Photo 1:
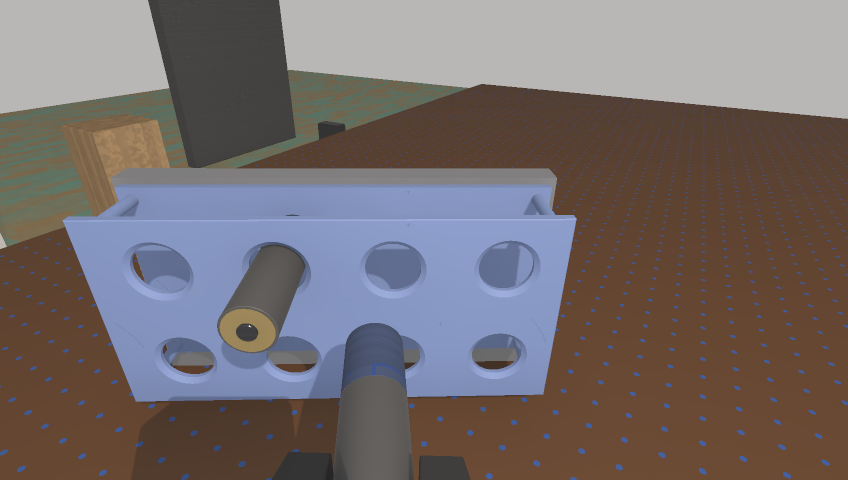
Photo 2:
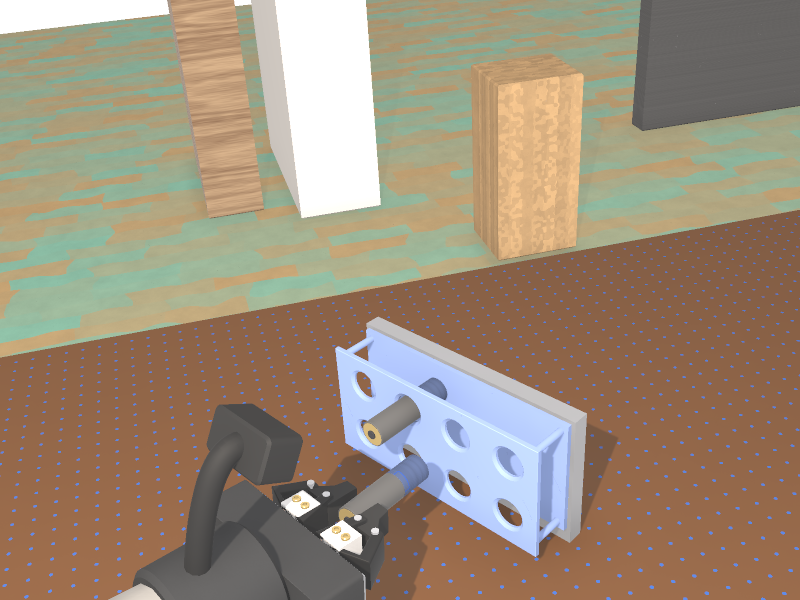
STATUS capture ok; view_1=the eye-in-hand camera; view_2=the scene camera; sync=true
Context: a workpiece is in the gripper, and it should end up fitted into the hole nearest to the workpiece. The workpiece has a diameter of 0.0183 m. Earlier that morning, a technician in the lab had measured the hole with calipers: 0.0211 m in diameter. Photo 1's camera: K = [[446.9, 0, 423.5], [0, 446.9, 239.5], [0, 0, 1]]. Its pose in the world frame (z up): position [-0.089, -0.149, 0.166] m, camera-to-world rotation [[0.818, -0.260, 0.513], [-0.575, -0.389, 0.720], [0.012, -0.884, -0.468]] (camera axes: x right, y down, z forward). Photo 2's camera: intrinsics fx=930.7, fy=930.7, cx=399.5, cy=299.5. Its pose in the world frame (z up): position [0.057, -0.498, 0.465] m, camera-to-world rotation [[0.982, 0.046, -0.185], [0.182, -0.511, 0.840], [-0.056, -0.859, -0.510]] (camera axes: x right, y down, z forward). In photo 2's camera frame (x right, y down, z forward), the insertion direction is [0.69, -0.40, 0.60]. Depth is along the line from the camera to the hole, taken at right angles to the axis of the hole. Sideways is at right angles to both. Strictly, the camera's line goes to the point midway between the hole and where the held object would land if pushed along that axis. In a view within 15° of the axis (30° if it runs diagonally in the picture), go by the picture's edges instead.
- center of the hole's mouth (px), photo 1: (393, 270)
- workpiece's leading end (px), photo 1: (374, 345)
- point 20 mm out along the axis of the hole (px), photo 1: (391, 302)
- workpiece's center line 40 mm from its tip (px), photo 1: (373, 450)
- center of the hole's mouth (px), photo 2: (455, 435)
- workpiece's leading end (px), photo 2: (418, 466)
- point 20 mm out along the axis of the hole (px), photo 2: (434, 451)
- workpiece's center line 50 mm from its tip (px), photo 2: (365, 507)
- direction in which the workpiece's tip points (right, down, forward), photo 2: [0.65, -0.37, 0.66]
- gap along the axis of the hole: 0.0306 m
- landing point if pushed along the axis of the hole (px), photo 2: (449, 443)
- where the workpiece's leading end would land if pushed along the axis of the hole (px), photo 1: (379, 291)
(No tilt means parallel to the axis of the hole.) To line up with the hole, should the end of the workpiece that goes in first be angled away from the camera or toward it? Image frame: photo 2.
toward
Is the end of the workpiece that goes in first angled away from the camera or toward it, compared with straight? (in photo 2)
away
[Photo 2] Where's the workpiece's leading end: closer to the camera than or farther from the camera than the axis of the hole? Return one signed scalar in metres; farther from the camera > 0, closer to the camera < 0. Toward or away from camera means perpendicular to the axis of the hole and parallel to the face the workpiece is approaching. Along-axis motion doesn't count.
0.0104
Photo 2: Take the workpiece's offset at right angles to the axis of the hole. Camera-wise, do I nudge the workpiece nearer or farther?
nearer
